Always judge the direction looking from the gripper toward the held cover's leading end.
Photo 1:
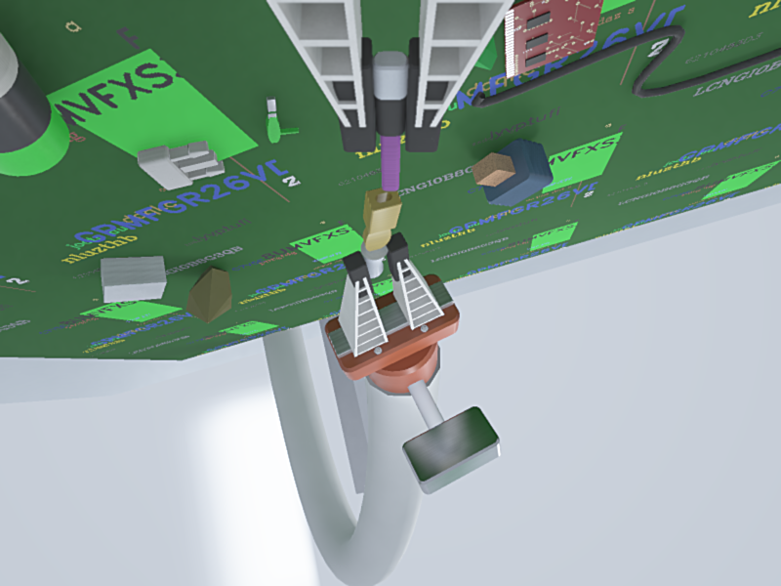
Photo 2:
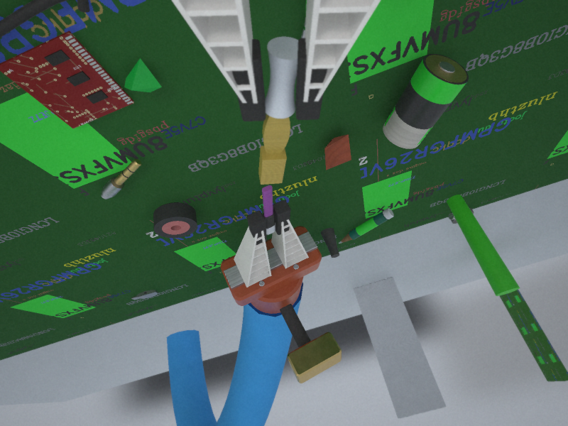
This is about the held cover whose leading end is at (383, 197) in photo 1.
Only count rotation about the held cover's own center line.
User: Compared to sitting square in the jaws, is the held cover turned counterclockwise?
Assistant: yes

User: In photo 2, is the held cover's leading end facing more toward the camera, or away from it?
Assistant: away
